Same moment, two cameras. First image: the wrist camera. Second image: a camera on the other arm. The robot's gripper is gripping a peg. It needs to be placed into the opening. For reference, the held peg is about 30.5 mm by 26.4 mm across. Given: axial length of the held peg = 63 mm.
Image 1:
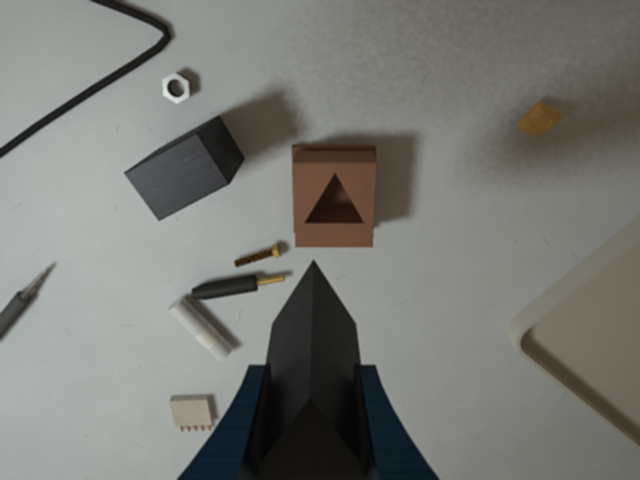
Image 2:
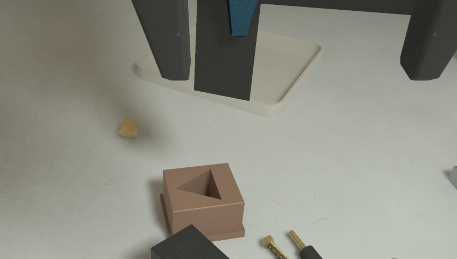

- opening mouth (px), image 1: [334, 207]
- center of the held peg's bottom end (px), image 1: [313, 303]
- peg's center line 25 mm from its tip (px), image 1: [312, 348]
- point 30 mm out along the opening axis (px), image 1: [336, 230]
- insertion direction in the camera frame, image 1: [0.00, -0.42, 0.91]
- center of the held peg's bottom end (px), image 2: [225, 88]
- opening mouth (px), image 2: [202, 185]
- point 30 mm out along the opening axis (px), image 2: [204, 148]
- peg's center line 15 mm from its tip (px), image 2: [227, 62]
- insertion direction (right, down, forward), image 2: [-0.07, 0.82, 0.56]
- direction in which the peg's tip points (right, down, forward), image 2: [-0.07, 0.82, 0.56]
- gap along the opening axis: 76.5 mm
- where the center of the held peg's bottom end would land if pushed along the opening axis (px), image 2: [217, 193]
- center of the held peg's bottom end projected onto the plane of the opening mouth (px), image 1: [315, 220]
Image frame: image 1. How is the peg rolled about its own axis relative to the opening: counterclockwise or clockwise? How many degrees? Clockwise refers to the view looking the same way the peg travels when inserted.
0.0°
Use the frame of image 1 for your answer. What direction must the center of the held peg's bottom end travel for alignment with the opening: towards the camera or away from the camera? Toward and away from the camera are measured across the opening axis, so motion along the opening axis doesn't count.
towards
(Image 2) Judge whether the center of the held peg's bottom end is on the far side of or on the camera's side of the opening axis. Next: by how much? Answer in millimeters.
7.0 mm to the camera's side
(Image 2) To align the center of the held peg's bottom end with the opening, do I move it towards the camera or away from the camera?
away
